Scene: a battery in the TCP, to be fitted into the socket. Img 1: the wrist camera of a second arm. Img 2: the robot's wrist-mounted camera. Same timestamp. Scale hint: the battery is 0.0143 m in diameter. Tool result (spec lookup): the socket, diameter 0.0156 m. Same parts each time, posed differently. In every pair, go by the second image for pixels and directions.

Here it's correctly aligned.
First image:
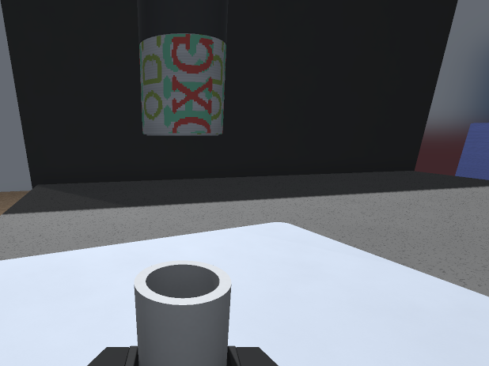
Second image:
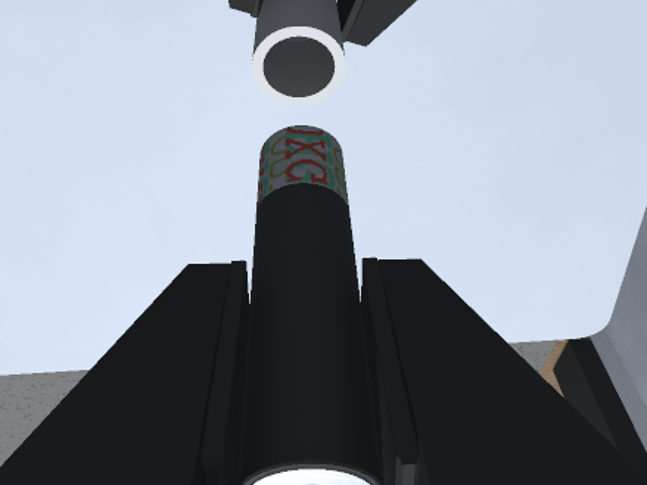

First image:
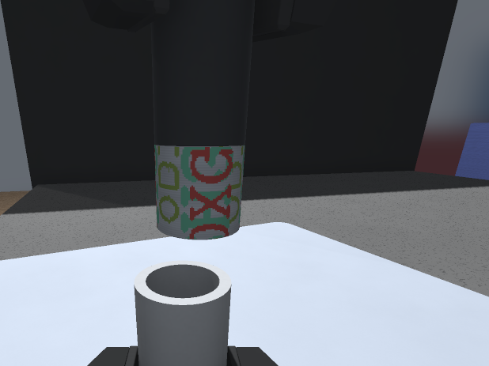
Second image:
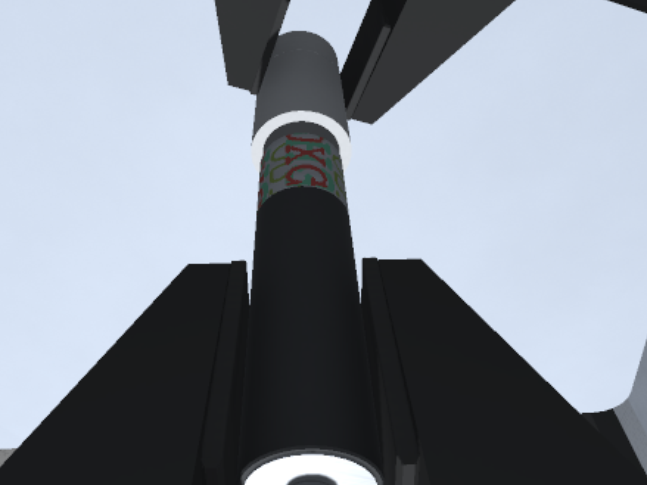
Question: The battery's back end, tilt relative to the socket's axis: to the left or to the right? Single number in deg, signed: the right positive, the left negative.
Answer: 0

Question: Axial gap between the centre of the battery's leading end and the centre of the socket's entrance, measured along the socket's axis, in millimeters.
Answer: 13.6 mm

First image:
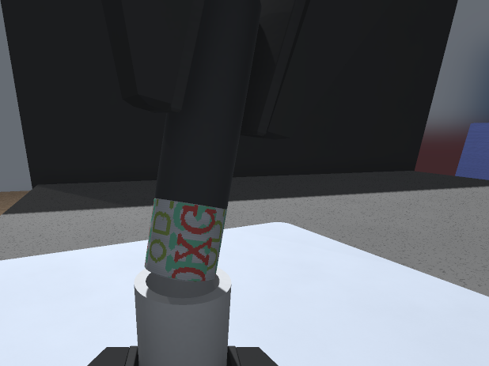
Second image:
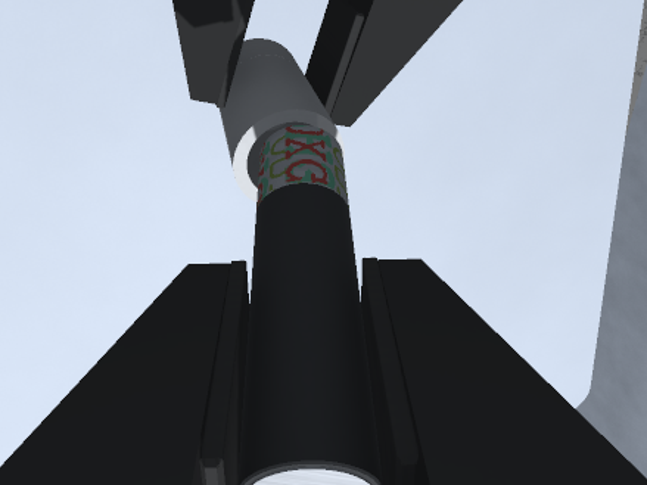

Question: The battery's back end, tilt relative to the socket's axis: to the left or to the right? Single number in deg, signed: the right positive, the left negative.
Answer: -15

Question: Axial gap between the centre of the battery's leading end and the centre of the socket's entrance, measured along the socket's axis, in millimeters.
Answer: 2.9 mm

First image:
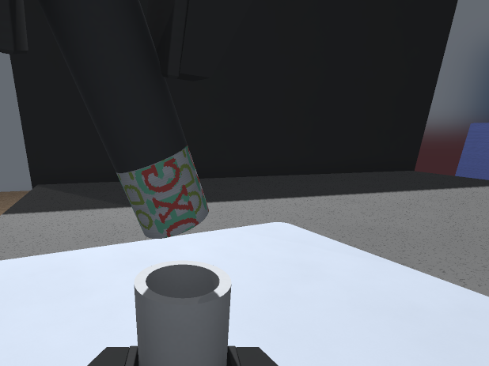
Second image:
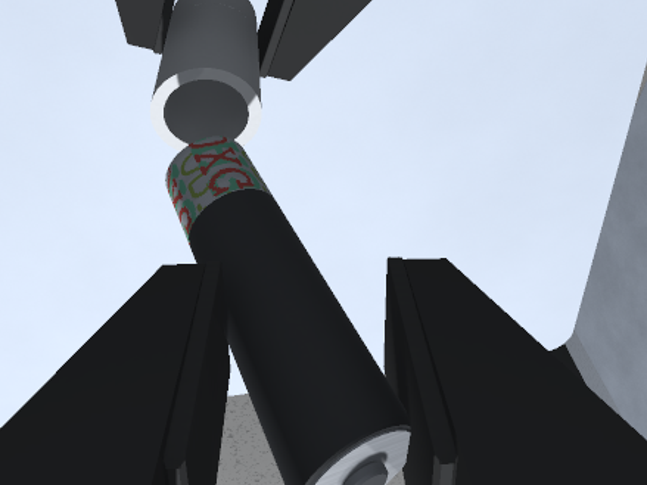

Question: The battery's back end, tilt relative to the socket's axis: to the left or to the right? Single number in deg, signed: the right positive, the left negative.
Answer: +20

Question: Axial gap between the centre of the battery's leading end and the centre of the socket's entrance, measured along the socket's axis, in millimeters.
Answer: 12.0 mm

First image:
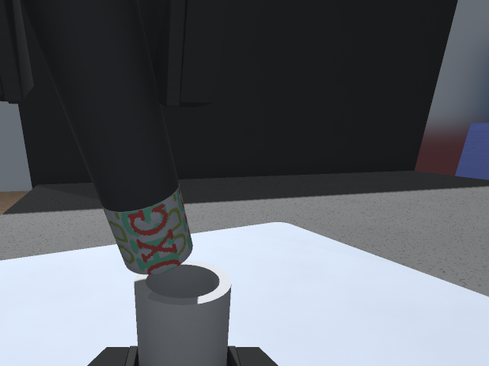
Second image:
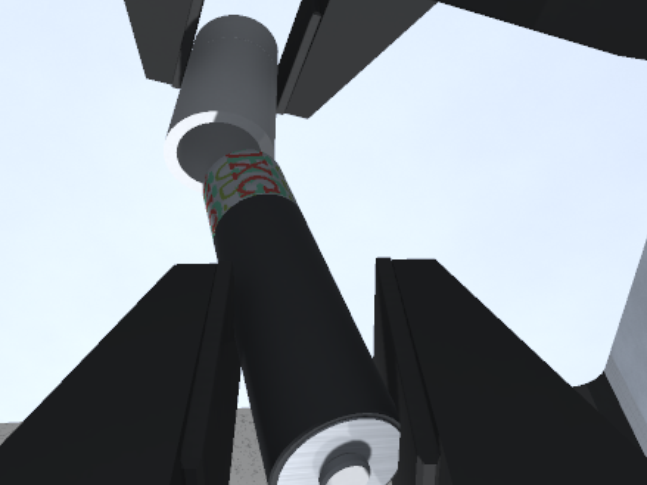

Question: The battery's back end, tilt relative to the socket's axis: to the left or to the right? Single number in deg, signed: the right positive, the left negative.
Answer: +14

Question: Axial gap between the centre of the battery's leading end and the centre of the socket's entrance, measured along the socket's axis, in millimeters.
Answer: 6.2 mm
